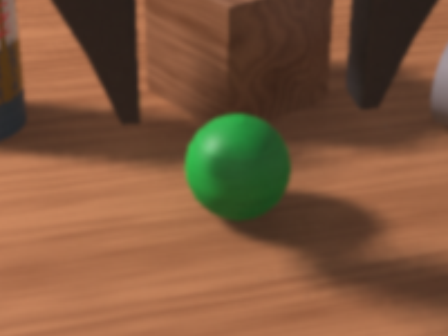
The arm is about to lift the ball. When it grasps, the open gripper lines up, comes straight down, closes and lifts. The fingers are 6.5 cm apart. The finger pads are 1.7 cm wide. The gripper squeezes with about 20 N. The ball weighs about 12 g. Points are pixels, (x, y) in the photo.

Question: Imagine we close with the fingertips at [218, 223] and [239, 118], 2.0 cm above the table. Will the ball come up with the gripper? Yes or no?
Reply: Yes
